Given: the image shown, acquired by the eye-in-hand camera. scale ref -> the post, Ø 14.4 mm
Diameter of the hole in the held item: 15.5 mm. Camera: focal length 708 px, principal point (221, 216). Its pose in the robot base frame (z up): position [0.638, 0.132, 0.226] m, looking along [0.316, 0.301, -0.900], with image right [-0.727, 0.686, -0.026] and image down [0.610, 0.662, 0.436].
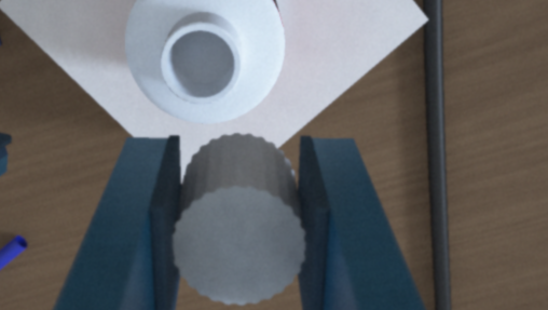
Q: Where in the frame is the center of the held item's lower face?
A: (239, 186)
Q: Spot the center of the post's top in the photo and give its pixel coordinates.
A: (200, 64)
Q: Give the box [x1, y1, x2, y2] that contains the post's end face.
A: [159, 22, 242, 104]
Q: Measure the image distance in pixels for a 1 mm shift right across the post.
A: 5.8
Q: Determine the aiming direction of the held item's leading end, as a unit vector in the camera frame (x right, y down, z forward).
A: [0.03, -0.44, 0.90]
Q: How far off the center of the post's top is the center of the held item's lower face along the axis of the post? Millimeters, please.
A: Can't tell exactly when looking along the axis: about 4 to 18 mm. A side view would help.
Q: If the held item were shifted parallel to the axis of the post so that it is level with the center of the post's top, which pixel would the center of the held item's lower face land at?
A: (239, 168)
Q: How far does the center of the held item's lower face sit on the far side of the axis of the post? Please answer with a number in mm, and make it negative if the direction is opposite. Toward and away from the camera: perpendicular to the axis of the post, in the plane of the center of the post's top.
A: +18.6
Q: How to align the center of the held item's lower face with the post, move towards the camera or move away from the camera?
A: Towards
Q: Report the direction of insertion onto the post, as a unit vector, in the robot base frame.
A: [0.00, 0.00, -1.00]
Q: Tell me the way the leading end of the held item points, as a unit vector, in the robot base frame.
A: [0.00, 0.00, -1.00]
